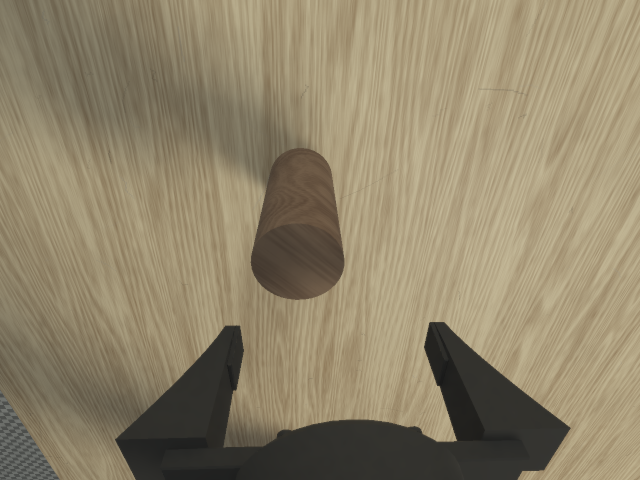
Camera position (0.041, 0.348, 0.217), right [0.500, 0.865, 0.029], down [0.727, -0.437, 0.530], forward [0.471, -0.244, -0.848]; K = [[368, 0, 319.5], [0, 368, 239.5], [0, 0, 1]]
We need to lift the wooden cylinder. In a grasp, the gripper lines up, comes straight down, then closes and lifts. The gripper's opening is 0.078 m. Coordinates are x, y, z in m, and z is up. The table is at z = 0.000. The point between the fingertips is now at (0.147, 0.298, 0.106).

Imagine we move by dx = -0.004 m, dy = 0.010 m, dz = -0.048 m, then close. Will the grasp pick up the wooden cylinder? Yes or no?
No
